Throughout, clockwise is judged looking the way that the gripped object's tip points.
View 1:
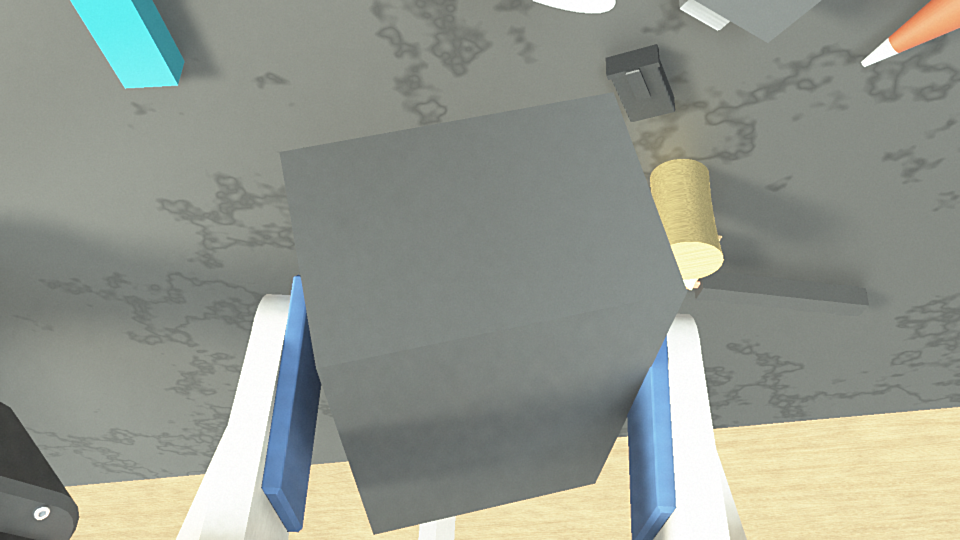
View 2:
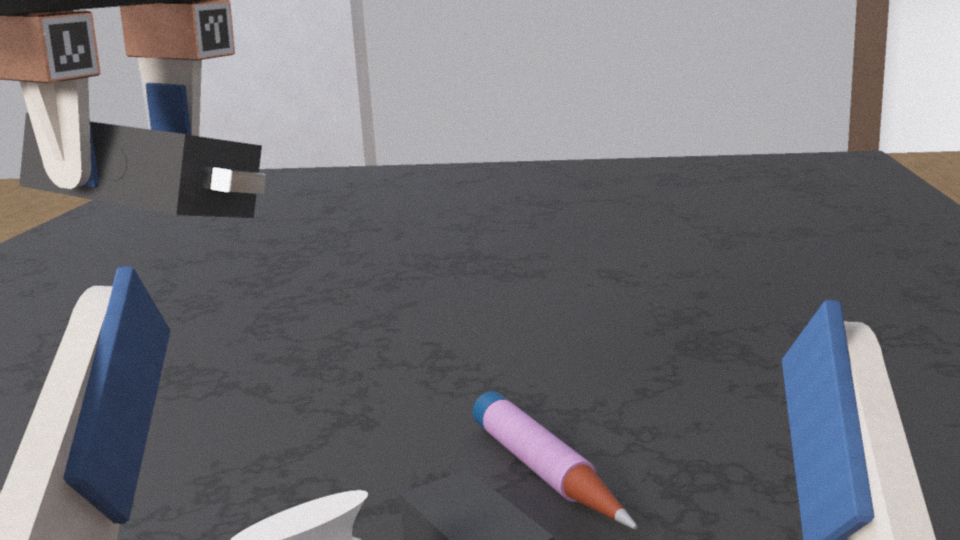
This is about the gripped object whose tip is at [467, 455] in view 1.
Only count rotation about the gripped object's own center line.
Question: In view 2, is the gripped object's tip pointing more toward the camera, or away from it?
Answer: Toward

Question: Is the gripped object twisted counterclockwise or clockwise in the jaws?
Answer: Counterclockwise

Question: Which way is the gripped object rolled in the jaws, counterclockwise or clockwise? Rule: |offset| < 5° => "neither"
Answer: Counterclockwise
